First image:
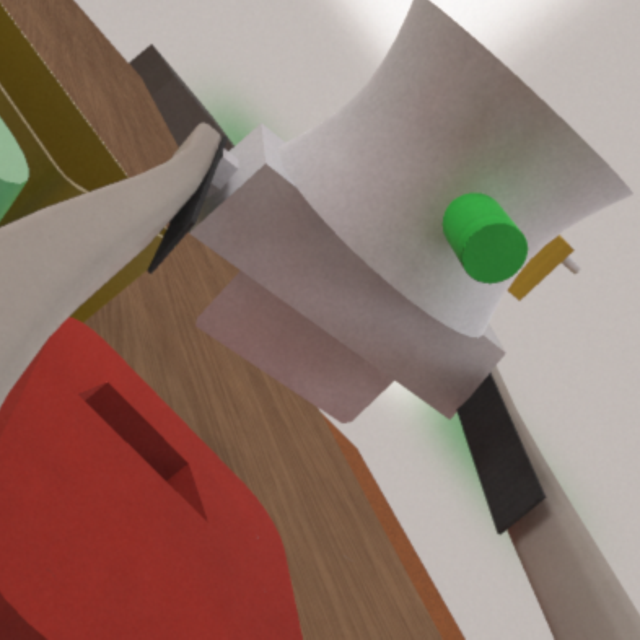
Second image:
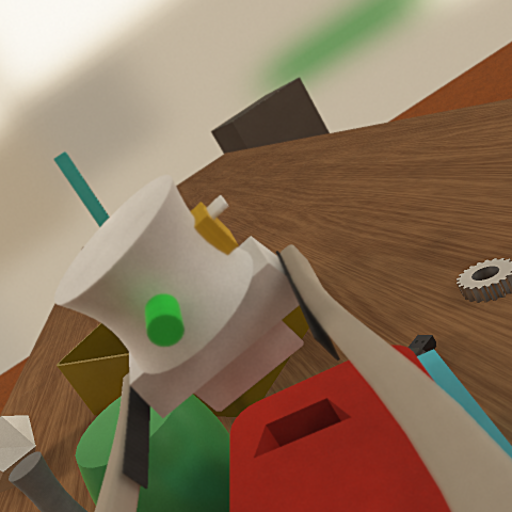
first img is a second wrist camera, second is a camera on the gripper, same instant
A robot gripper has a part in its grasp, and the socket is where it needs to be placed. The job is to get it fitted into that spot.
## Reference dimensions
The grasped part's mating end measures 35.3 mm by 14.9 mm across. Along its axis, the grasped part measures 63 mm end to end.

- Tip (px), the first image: (270,354)
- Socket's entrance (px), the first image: (147,441)
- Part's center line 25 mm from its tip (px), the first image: (362,259)
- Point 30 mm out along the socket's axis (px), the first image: (268,343)
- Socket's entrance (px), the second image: (298,424)
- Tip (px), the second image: (255,365)
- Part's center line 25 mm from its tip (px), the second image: (203,319)
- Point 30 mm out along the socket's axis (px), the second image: (254,356)
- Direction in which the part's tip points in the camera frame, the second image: [0.71, 0.62, 0.34]
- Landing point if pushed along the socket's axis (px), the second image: (300,434)
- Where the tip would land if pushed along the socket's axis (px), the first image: (145,455)

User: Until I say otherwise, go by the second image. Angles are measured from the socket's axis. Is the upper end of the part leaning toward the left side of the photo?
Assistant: Yes

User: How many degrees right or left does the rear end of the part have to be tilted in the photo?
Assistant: 13° right.

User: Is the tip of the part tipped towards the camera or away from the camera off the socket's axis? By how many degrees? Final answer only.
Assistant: 9° away

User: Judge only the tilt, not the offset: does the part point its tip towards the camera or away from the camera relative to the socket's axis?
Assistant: Away

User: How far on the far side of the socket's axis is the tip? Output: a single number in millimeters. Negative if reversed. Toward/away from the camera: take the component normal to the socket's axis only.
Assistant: -5.5

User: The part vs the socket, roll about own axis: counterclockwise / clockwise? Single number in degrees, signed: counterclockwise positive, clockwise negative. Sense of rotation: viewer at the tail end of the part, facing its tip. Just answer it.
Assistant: +6

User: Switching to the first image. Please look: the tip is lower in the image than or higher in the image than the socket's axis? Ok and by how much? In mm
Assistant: 1.9 mm lower

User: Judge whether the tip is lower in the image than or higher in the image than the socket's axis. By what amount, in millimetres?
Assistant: 1.9 mm lower
